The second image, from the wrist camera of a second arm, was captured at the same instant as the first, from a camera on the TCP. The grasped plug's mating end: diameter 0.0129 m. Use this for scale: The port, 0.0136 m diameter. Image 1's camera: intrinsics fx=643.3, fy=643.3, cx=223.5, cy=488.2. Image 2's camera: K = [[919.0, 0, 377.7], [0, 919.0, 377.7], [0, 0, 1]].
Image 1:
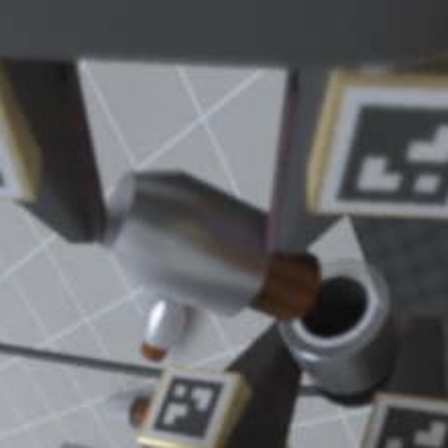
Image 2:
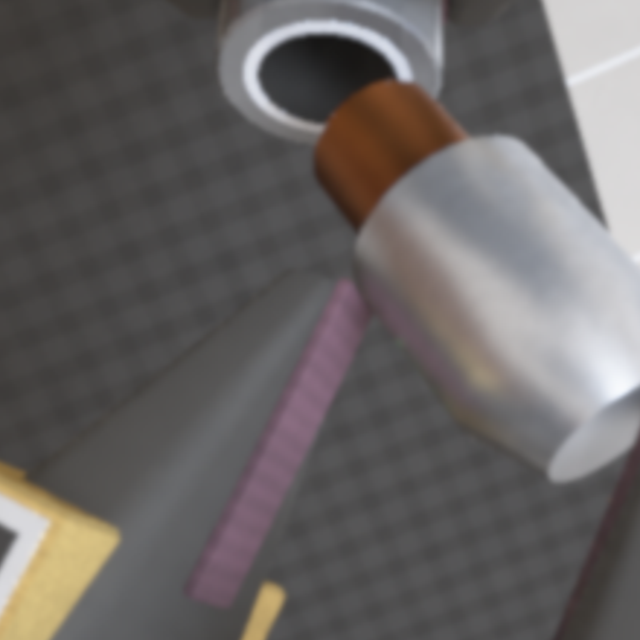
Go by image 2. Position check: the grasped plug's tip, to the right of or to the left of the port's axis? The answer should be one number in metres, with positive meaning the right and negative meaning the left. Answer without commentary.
+0.004
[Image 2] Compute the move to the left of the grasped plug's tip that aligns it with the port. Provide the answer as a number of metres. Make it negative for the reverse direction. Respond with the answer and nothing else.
+0.004
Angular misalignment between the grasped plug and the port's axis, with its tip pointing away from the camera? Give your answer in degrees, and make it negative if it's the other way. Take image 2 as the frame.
+14.1
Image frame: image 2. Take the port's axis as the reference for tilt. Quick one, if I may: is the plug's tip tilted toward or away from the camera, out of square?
Away
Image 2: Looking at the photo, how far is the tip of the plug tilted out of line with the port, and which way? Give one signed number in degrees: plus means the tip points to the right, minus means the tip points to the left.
-31.4°
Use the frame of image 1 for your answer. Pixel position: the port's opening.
(333, 307)
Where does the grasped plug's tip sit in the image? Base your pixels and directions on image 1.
(306, 291)
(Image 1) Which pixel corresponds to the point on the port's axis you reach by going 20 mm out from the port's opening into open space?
(301, 240)
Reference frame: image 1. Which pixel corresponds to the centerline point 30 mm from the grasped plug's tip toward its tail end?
(158, 228)
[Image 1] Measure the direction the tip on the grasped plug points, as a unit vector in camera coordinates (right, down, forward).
[0.84, 0.18, 0.51]
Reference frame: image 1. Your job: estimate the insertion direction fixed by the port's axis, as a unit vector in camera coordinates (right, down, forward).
[0.40, 0.29, 0.87]
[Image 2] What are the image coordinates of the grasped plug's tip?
(363, 128)
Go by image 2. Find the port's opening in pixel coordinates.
(328, 81)
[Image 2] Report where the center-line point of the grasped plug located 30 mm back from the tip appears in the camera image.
(558, 361)
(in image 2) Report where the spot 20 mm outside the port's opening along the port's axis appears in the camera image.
(317, 269)
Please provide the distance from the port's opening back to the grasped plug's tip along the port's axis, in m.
0.006 m
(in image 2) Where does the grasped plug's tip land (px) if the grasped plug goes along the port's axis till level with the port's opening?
(365, 80)
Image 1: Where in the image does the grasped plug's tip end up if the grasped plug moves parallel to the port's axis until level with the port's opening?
(314, 307)
